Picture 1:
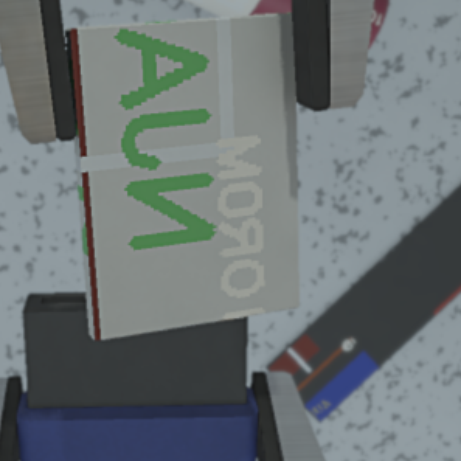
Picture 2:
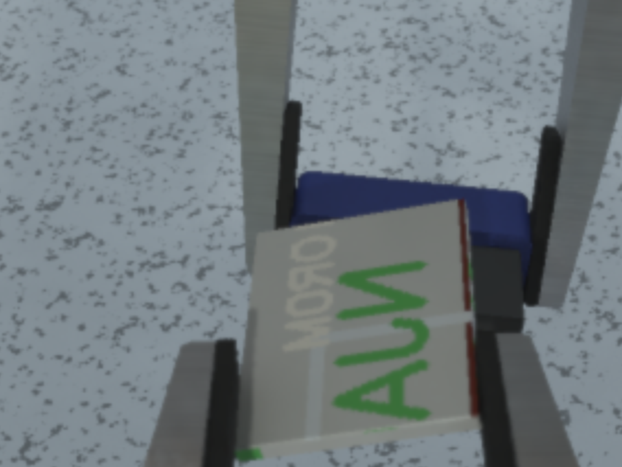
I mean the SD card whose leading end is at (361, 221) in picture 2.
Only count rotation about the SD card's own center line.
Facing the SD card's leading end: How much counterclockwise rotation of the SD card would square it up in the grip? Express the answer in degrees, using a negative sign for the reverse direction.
+12
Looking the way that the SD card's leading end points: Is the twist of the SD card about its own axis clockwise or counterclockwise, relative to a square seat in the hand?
counterclockwise
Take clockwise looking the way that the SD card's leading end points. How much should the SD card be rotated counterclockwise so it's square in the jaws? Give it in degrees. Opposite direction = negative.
-12
